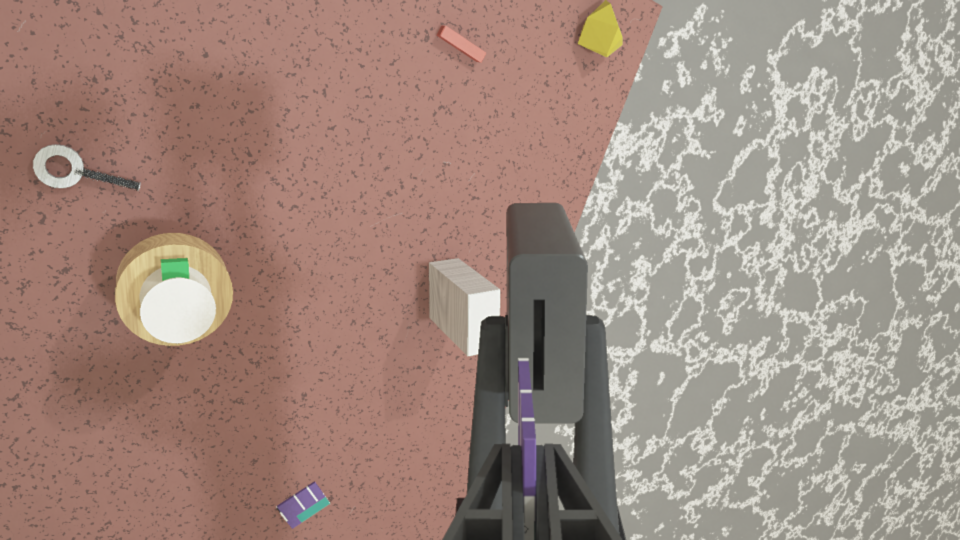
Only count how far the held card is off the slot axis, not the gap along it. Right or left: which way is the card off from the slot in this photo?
It's off to the left.
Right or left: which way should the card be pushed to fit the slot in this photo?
It should be pushed to the right.
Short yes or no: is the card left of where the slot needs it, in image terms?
Yes
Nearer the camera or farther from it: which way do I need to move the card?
Nearer the camera.
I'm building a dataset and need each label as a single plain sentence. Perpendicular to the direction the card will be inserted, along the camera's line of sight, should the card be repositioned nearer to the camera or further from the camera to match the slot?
It should be repositioned nearer to the camera.
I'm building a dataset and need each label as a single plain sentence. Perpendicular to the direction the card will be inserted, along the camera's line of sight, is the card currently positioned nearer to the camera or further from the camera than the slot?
It is positioned further from the camera.
